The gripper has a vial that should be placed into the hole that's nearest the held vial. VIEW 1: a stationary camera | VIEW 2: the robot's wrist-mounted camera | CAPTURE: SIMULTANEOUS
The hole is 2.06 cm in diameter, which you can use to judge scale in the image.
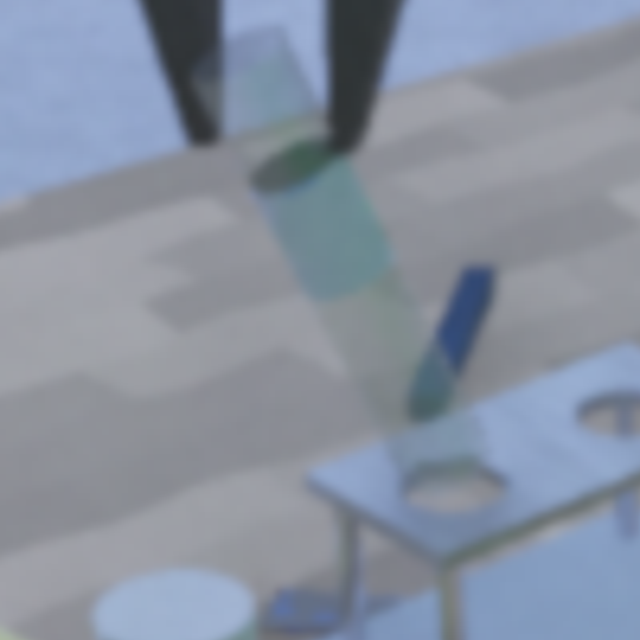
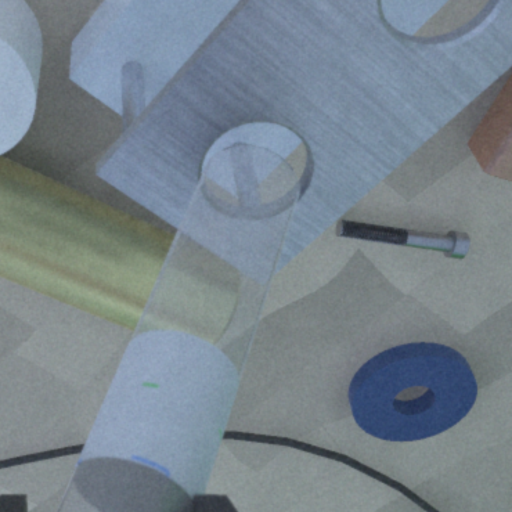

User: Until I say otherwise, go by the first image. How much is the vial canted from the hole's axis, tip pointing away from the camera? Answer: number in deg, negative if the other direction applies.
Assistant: +4

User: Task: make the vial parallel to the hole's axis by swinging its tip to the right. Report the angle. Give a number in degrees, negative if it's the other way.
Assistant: -21
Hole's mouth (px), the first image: (454, 484)
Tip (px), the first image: (448, 469)
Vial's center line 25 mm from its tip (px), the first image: (396, 367)
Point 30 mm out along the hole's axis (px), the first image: (447, 345)
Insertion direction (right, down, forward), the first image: [0.03, 0.84, 0.54]
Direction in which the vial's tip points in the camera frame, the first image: [0.38, 0.73, 0.56]
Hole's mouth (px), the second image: (255, 172)
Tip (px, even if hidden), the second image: (252, 181)
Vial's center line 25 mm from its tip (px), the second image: (217, 272)
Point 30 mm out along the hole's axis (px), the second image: (277, 267)
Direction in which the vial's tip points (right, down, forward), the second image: [0.33, -0.73, 0.60]
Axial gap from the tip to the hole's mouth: 3.1 mm
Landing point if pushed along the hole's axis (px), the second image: (250, 172)
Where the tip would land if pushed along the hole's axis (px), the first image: (449, 483)
